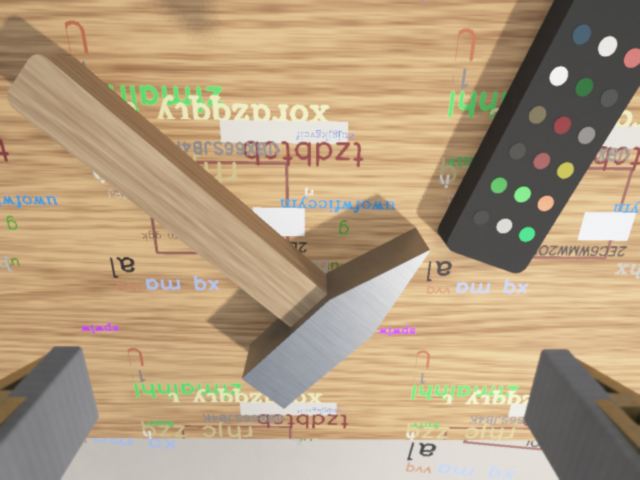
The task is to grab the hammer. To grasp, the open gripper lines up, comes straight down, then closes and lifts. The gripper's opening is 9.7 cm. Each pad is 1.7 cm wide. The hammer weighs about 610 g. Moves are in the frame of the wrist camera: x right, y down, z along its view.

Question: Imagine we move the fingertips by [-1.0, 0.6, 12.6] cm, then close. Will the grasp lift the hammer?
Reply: Yes.

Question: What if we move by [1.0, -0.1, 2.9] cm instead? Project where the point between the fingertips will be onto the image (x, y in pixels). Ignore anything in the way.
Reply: [347, 345]

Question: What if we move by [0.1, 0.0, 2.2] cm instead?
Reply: [317, 356]
